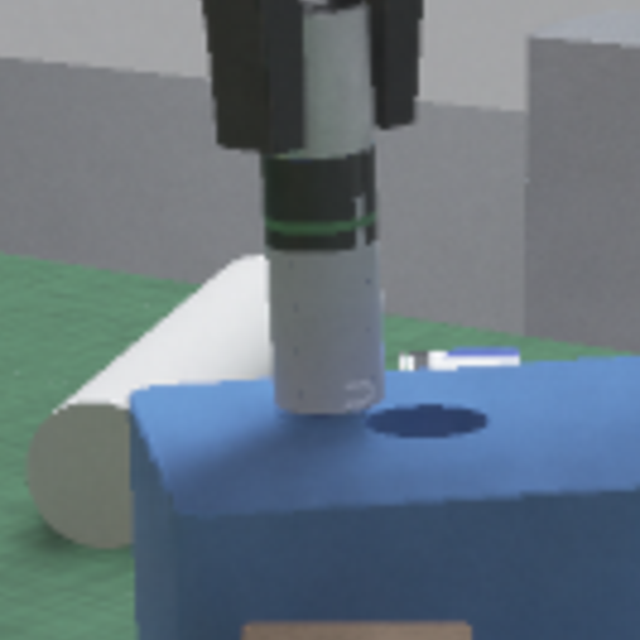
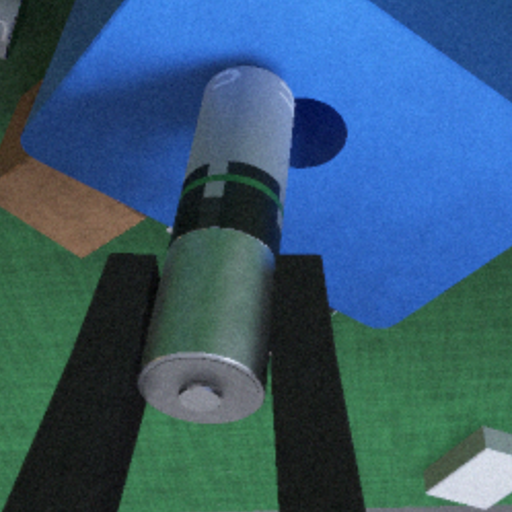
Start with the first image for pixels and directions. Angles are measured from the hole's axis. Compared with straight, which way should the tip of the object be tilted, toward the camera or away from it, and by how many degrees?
Toward the camera, 2°
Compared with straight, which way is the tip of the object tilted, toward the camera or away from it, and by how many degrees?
Away from the camera, 2°
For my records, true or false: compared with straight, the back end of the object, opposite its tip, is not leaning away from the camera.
True
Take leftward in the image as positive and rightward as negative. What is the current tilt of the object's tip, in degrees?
-2°
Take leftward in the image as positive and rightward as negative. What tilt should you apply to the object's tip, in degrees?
2°
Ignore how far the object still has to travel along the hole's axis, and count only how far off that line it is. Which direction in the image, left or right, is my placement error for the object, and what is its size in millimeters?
Left, 15.7 mm
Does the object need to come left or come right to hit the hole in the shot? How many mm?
Right, 15.7 mm
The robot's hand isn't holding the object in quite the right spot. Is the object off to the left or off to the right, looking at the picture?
It's off to the left.
